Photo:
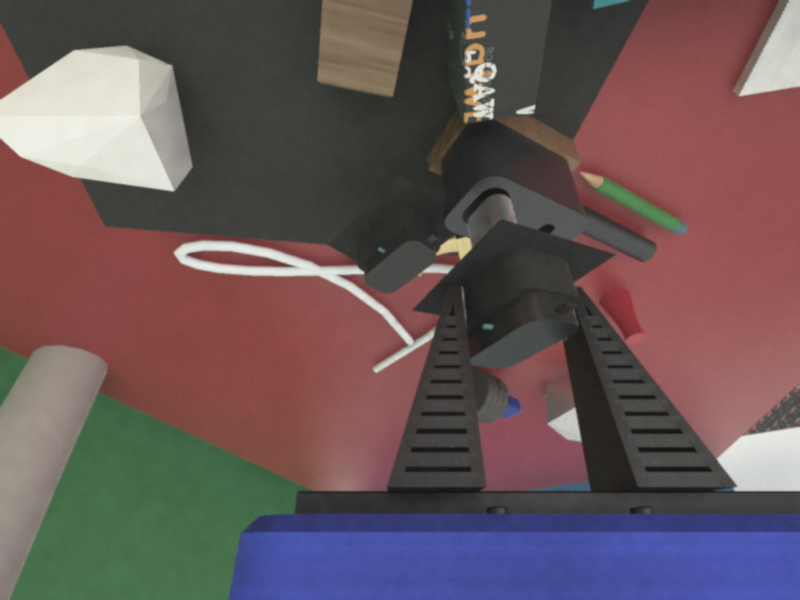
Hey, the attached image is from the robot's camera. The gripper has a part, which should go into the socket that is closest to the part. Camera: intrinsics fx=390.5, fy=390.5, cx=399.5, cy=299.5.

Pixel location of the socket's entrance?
(485, 207)

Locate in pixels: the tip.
(488, 212)

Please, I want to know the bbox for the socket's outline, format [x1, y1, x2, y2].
[462, 187, 510, 226]

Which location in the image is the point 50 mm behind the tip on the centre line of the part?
(512, 318)

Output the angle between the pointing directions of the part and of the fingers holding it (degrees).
4°

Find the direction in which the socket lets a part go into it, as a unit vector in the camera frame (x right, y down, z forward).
[0.00, -0.85, 0.52]

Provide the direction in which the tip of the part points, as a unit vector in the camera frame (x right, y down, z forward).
[-0.06, -0.86, 0.50]

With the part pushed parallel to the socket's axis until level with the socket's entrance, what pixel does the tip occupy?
(484, 191)

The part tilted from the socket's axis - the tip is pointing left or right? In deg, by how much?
Left, 3°

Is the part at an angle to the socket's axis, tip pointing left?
Yes

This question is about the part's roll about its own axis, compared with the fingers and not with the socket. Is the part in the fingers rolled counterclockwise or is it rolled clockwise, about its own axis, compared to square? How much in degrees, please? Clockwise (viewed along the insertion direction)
Clockwise, 25°

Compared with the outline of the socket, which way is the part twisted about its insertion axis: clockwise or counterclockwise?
It's twisted counterclockwise.

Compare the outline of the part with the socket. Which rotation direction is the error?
Counterclockwise

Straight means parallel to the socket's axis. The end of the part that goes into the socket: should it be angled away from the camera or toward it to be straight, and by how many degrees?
Away from the camera, 2°

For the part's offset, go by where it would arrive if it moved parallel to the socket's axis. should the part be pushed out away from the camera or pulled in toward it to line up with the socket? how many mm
pushed out away from the camera, 9.8 mm

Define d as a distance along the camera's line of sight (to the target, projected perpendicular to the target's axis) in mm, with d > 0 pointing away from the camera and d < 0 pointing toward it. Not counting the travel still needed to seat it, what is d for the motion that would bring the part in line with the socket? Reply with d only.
9.8
